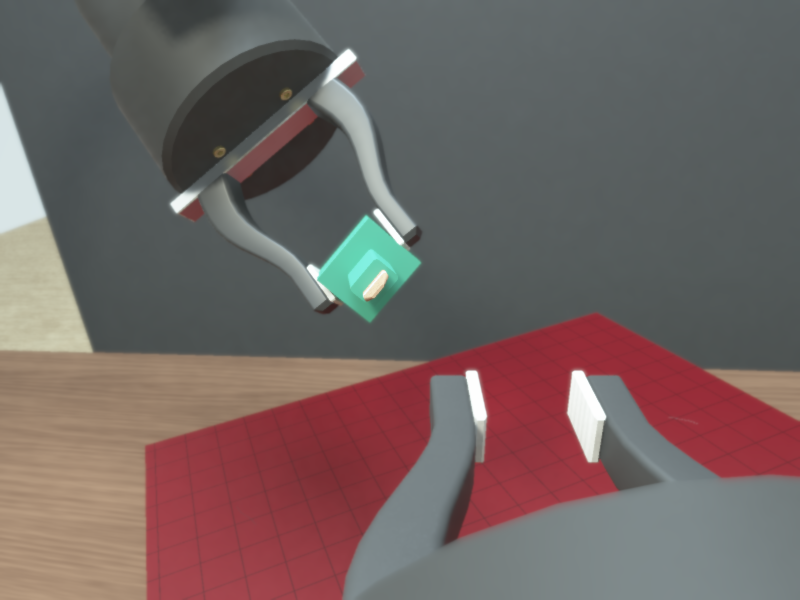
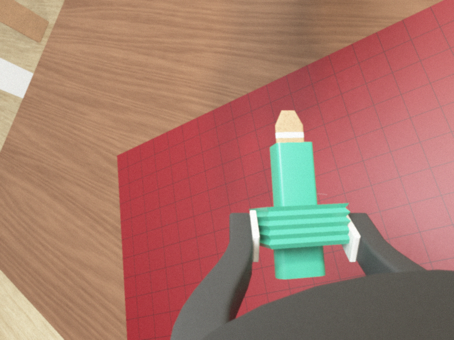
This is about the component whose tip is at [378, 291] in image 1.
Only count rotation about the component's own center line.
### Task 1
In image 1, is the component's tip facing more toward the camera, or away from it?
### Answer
Toward
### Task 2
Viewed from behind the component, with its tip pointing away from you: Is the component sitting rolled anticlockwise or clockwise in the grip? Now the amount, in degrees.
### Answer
Clockwise, 10.1°
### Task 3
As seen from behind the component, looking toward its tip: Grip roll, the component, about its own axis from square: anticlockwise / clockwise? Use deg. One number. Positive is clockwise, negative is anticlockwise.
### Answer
+10.1
